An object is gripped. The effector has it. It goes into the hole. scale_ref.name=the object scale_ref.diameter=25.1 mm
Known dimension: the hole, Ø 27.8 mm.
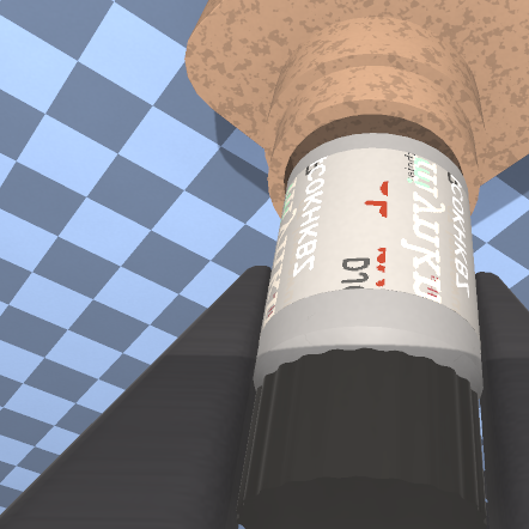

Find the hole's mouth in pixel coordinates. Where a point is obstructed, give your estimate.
(374, 189)
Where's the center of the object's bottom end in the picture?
(378, 190)
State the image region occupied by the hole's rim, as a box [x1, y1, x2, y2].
[284, 114, 463, 252]
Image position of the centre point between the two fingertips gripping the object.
(373, 278)
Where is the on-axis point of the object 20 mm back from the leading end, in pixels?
(372, 311)
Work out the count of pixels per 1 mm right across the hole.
6.5
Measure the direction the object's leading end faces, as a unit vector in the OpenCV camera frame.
[0.01, -0.72, 0.69]
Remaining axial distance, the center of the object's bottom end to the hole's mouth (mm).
8 mm
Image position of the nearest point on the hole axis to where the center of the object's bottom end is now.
(372, 222)
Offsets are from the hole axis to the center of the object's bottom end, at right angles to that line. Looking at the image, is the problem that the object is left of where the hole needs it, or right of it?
It's right of it.
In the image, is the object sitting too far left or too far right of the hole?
Right
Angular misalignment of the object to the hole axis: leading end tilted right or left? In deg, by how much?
1 degree right
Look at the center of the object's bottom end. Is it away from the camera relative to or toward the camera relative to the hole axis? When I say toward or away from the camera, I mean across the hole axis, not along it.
Toward
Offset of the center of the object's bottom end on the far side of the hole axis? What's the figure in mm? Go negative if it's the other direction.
-6
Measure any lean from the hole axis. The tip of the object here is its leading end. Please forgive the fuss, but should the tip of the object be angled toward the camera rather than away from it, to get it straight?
No
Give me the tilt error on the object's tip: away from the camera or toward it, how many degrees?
Toward the camera, 7°
